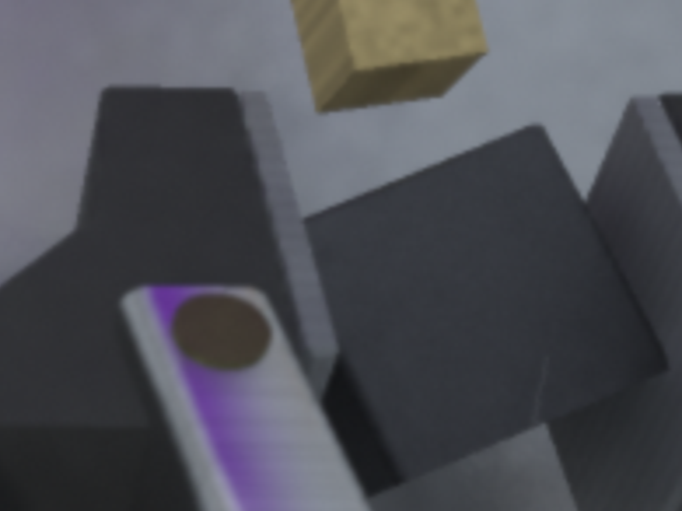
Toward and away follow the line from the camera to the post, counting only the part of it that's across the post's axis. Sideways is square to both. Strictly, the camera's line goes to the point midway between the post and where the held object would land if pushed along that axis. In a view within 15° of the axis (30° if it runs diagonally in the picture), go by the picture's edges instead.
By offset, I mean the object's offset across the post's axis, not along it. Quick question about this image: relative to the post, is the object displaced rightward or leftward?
It's displaced leftward.
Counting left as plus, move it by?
-3 mm
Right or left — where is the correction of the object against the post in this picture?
Right
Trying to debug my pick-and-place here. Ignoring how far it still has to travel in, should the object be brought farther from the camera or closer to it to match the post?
Closer
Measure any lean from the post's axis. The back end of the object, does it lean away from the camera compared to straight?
Yes
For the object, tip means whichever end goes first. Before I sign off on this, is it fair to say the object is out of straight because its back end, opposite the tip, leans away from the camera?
Yes
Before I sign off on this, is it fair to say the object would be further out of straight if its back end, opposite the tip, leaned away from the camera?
Yes
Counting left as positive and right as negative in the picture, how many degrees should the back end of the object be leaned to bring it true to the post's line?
13.3°
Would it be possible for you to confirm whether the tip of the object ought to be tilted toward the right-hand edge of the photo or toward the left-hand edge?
It ought to be tilted toward the right-hand edge.
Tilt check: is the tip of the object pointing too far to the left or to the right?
left
